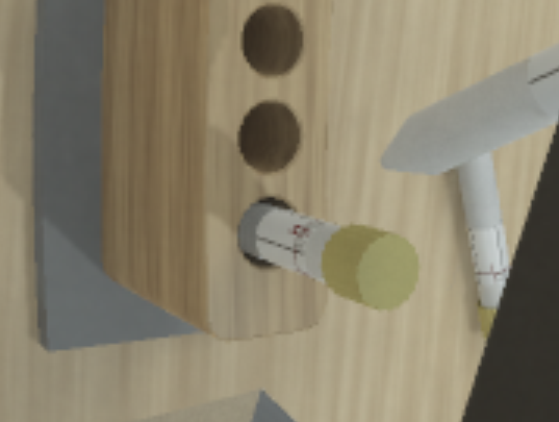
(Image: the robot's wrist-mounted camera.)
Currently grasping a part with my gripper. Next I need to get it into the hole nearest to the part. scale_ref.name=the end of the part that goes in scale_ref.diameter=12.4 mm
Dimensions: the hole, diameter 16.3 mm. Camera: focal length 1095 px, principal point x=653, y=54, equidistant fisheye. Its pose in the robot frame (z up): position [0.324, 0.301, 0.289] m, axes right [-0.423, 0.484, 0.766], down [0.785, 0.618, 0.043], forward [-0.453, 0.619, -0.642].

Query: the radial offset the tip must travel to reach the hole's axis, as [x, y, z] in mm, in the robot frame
[-0.4, 0.1, 0.0]

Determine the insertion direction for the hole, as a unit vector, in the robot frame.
[0.00, 0.00, -1.00]

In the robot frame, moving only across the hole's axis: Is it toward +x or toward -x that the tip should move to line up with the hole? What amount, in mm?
0 mm

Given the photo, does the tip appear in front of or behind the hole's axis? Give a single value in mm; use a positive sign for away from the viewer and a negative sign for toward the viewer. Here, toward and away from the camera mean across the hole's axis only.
0

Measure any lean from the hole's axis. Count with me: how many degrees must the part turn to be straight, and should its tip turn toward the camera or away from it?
7 degrees, away from the camera.

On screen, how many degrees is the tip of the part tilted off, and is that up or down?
26°, down

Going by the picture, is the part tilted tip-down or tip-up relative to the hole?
tip-down
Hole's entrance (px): x=271, y=137
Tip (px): x=385, y=162
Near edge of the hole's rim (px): x=240, y=131
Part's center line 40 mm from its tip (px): x=545, y=88
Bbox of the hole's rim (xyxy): [240, 101, 301, 173]
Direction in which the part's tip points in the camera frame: [-0.82, 0.37, 0.43]
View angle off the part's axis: 50°
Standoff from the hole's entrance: 45 mm
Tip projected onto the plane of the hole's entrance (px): x=269, y=138
